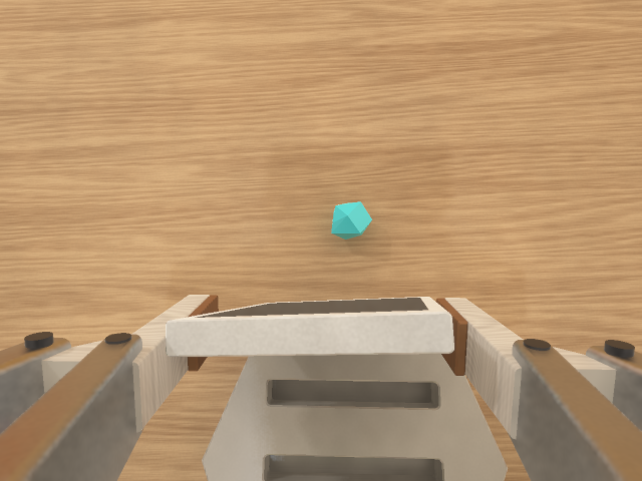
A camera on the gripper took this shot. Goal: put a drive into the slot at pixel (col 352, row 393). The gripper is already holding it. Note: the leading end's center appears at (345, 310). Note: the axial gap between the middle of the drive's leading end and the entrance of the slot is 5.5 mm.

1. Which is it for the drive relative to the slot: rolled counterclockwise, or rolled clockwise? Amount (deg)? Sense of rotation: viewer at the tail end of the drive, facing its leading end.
3° counterclockwise

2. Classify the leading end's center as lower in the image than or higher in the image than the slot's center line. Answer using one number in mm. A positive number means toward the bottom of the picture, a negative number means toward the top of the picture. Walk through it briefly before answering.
Leading end at (345, 310), slot at (352, 393)
Gap along the axis ≈ 5.5 mm
Pushed straight in, it lands at (345, 311)
Its miss has a component of 82.3 px toward the top of the picture
Scale that way ≈ 2.94 px/mm
Offset = 82.3 / 2.94 = 28.0 mm
Answer: -28.0

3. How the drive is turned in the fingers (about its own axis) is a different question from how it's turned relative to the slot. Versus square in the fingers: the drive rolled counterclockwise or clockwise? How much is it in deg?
3° counterclockwise

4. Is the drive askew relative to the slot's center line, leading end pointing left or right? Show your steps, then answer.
Leading end at (345, 310)
50 mm back along its center line: (313, 327)
If it were straight, that would be at (350, 297)
The difference has a component of 37.1 px left
At about 4.39 px/mm, that's 37.1 / 4.39 = 8.5 mm
Its tail end leans asin(8.5 / 50) = 10° that way, so its leading end points right
Answer: Right

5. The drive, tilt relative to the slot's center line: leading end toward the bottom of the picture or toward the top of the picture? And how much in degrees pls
8° up

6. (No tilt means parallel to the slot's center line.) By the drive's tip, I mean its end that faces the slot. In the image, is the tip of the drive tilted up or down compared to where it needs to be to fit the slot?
up

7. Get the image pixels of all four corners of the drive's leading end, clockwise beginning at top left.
(265, 302), (431, 296), (433, 319), (265, 324)

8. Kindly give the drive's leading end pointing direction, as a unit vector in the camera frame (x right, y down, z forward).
[0.20, 0.09, 0.98]

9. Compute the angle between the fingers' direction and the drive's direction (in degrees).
17

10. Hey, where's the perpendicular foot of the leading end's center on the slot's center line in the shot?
(353, 396)
